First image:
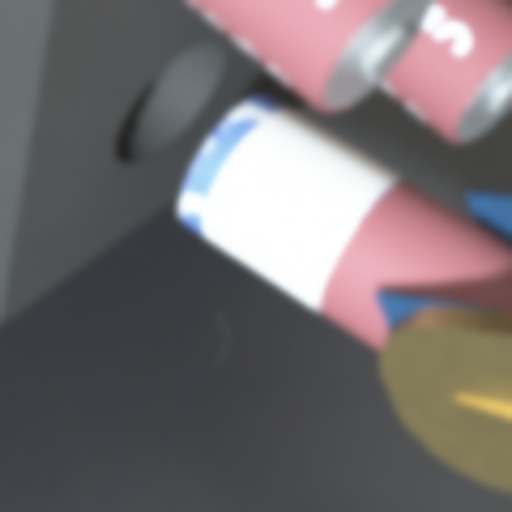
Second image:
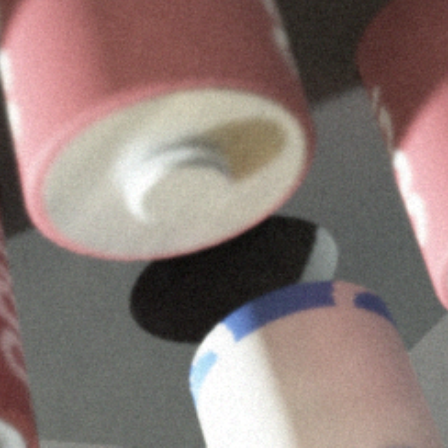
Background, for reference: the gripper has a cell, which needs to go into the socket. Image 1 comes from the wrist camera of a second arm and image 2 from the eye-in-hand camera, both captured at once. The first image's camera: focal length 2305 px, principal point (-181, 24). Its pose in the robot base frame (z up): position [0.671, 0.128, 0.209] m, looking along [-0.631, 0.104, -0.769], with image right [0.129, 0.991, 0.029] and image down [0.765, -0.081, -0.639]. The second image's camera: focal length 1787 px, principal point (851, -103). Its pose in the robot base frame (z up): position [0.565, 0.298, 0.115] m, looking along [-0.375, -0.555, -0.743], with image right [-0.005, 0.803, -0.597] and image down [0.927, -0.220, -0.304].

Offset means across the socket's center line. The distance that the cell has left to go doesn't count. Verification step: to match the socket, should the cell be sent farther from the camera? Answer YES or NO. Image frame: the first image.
NO

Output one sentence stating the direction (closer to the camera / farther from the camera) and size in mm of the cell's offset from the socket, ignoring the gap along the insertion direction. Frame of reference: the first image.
The cell is 3 mm farther from the camera.

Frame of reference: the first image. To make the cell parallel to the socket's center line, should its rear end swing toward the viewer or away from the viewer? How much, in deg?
1 degree toward

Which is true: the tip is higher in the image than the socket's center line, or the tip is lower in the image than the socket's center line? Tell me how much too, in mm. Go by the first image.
0 mm

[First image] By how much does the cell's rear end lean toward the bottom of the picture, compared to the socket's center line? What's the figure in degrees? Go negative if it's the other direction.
-8

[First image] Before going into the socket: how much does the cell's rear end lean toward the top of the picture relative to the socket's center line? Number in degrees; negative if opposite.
8
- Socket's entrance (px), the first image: (170, 103)
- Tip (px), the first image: (224, 157)
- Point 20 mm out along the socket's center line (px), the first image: (326, 239)
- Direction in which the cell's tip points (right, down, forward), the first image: [-0.73, -0.49, 0.47]
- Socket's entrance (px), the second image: (236, 281)
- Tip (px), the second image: (293, 350)
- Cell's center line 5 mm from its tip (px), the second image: (311, 402)
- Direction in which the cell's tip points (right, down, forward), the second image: [-0.47, -0.55, 0.69]
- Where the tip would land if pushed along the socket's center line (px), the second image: (272, 276)
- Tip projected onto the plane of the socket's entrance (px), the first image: (174, 113)

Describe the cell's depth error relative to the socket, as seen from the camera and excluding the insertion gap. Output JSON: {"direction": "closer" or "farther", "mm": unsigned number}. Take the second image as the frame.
{"direction": "farther", "mm": 1}

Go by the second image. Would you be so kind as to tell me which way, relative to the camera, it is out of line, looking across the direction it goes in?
Away from the camera
